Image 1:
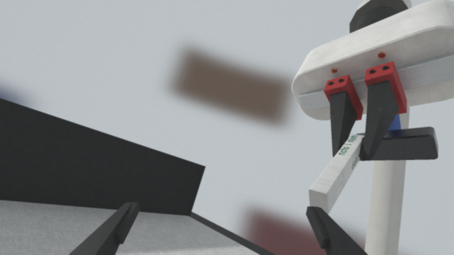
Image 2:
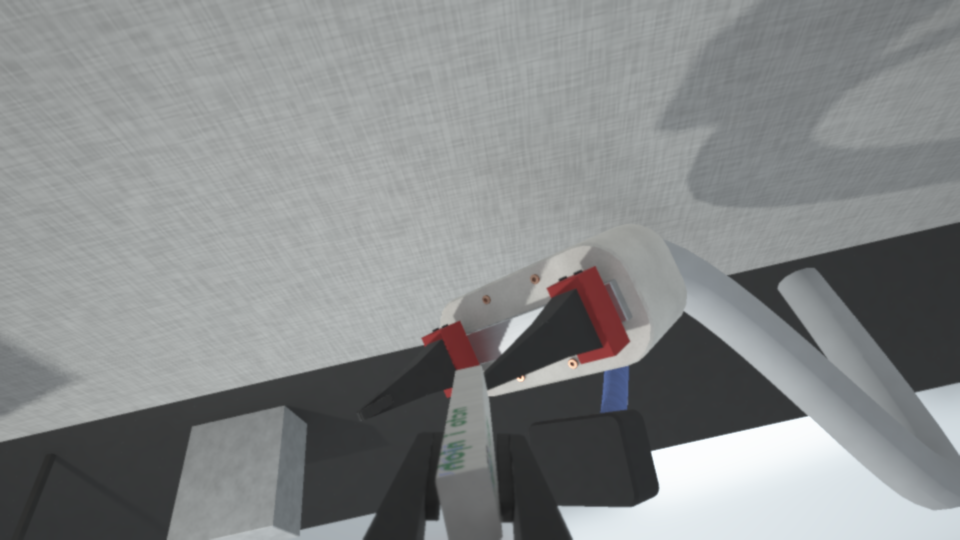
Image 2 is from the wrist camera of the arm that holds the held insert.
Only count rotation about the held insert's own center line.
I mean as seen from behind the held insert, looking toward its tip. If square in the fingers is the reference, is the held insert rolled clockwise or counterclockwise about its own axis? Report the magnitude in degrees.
14° counterclockwise
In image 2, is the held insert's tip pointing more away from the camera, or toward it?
Away
